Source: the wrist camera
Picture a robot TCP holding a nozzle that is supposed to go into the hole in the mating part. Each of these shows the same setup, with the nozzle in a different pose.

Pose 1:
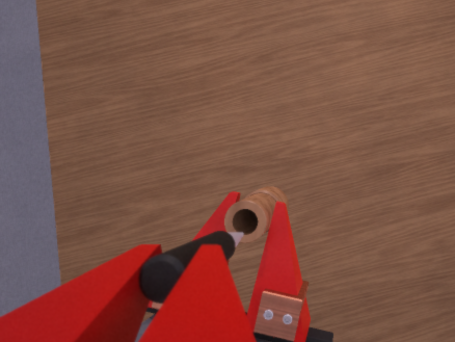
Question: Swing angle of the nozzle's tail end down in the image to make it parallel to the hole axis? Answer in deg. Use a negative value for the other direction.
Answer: 4
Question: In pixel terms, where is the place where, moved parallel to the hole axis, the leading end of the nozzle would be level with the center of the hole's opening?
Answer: [258, 221]
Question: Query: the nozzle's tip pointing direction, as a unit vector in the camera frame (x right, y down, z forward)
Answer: [-0.01, 0.12, 0.99]

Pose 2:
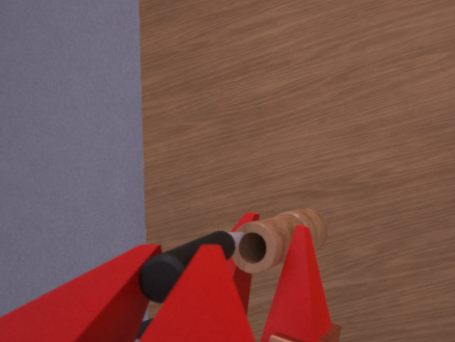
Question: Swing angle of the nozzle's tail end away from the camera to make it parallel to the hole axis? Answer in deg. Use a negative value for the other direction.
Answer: 17
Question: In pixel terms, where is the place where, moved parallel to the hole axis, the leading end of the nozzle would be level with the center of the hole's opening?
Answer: [242, 234]
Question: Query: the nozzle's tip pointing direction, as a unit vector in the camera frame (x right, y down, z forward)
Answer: [-0.01, 0.12, 0.99]

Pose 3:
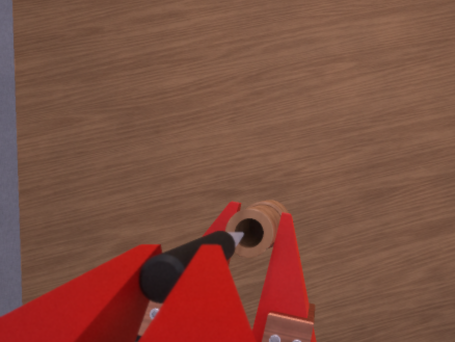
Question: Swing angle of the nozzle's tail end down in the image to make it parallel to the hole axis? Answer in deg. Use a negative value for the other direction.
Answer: 0
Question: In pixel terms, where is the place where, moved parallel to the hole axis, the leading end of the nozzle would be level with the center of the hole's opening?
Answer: [245, 232]
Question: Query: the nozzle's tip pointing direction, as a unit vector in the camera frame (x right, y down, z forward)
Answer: [-0.01, 0.12, 0.99]

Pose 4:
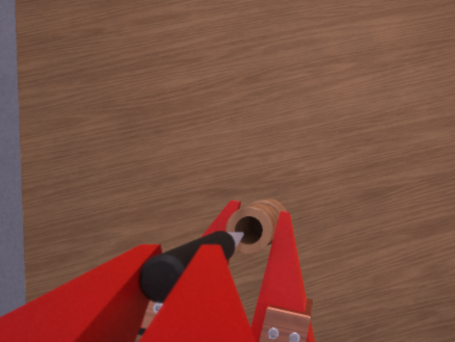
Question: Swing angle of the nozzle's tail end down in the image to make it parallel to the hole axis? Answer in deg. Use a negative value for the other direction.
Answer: 0
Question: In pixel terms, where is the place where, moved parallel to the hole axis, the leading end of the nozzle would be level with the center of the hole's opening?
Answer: [248, 230]
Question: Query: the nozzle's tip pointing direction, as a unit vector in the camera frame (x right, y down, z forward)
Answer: [-0.01, 0.12, 0.99]

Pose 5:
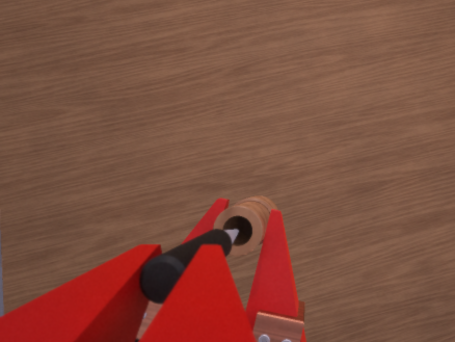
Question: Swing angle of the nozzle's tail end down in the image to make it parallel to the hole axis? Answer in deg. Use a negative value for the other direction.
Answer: 0
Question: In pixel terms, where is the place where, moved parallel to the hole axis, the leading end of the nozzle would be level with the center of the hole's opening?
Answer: [237, 230]
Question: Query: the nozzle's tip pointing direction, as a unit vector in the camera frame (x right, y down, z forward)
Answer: [-0.03, 0.10, 0.99]

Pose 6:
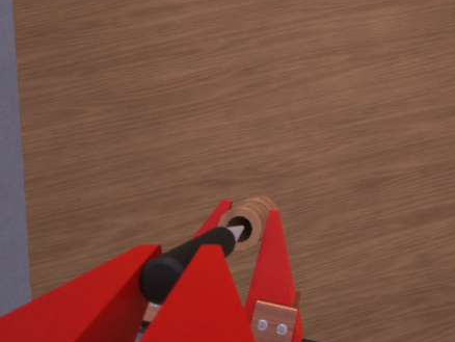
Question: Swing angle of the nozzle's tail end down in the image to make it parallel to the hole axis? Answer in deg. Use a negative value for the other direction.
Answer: 0
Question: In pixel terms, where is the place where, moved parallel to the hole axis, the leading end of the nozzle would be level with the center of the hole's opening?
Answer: [253, 219]
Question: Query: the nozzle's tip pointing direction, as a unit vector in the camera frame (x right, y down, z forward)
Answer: [-0.01, 0.08, 1.00]

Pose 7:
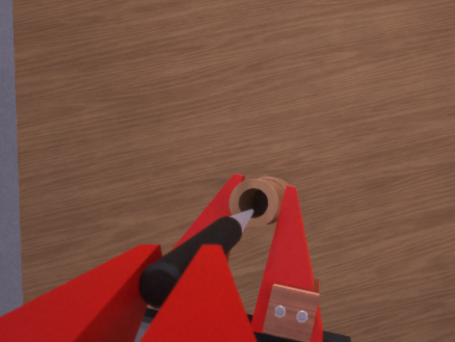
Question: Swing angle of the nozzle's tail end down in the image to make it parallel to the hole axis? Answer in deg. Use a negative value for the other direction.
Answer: -7
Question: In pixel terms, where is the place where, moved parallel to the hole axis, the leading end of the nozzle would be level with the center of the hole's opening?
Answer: [253, 210]
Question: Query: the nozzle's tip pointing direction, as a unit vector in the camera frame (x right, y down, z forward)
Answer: [0.04, -0.01, 1.00]

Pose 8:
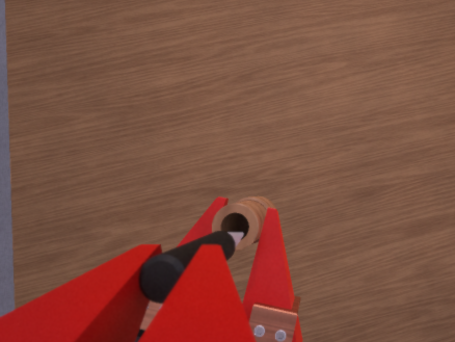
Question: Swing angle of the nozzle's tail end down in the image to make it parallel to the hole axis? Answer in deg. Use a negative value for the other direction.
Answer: 0
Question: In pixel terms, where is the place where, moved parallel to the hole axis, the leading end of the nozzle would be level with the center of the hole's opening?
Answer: [247, 230]
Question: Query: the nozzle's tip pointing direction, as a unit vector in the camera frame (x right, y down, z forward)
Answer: [-0.01, 0.12, 0.99]
